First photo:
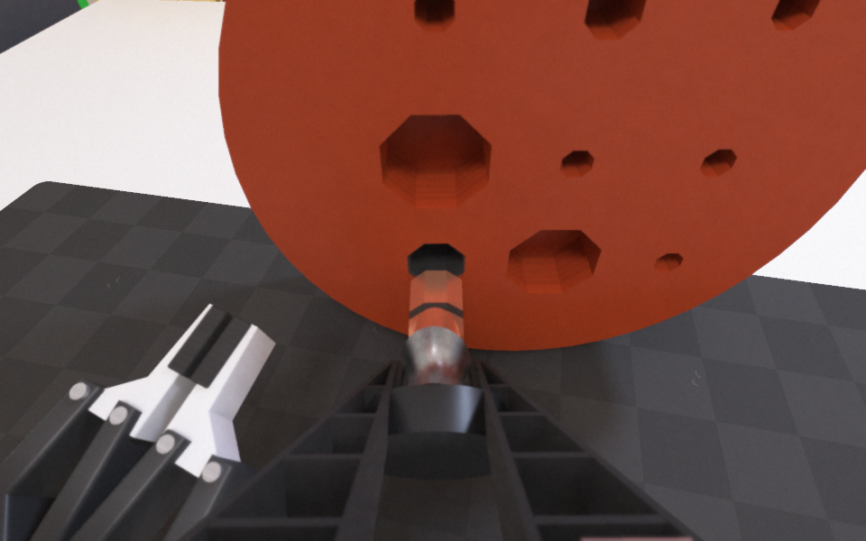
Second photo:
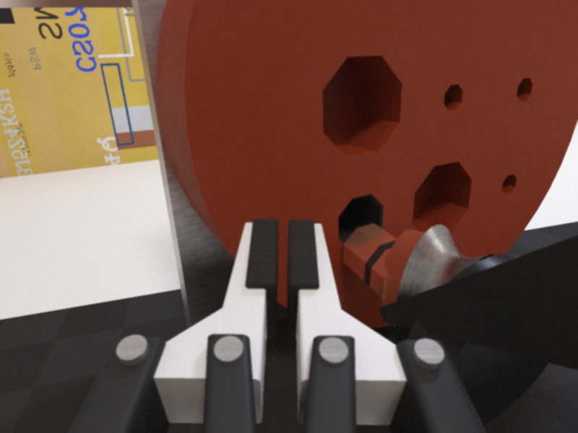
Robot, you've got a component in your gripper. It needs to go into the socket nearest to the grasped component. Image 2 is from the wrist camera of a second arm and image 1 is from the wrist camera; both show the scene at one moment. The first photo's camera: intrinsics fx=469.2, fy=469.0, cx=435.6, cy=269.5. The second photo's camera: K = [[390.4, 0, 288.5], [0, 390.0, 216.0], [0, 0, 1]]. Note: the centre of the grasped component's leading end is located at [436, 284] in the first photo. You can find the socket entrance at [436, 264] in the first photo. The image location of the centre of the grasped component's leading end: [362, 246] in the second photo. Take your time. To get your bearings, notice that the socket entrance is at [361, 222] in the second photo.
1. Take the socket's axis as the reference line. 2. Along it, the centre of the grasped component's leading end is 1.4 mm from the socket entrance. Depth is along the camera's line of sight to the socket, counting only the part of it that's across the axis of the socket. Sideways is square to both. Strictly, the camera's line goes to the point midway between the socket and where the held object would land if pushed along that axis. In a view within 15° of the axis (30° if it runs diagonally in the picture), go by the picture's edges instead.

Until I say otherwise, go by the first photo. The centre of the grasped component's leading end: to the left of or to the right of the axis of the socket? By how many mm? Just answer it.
0 mm
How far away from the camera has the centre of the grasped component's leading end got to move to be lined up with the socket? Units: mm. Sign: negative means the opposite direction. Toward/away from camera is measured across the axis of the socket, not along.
-11
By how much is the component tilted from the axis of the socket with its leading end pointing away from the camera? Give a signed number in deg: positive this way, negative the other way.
-7
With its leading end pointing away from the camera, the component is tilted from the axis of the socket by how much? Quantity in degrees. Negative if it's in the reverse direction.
-7
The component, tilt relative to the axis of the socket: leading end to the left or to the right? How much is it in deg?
1° right
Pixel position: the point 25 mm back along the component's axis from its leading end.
[436, 336]
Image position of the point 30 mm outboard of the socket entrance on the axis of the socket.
[436, 322]
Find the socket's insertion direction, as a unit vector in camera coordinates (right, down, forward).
[-0.01, -0.72, 0.69]
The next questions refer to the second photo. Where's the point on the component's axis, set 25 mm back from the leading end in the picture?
[401, 276]
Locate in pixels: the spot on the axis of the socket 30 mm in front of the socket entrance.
[410, 247]
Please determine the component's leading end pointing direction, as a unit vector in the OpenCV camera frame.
[-0.44, -0.41, 0.80]
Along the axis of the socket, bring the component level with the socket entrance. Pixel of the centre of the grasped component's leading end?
[361, 245]
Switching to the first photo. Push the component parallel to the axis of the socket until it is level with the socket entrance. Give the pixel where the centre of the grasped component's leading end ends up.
[436, 282]
